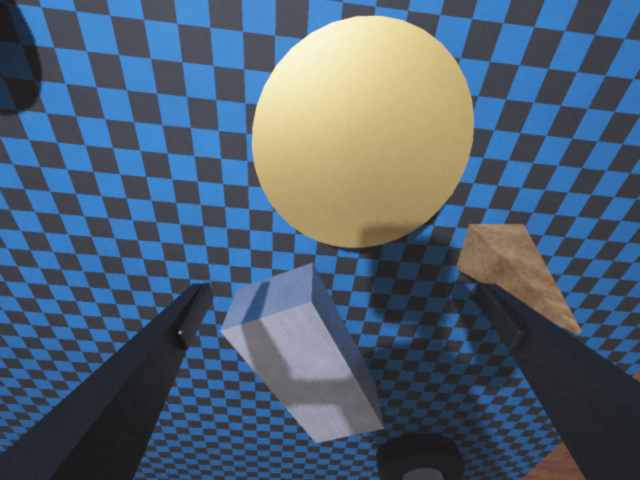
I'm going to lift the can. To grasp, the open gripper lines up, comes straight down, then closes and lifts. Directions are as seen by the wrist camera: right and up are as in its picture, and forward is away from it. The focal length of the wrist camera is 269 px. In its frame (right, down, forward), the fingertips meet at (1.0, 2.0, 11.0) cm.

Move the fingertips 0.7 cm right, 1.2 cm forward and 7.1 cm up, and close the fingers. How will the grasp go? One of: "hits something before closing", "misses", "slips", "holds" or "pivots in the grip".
holds

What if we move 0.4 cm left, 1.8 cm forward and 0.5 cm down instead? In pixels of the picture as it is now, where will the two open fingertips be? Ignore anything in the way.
(218, 293) and (443, 293)

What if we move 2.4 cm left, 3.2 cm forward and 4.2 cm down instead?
(190, 358) and (393, 358)
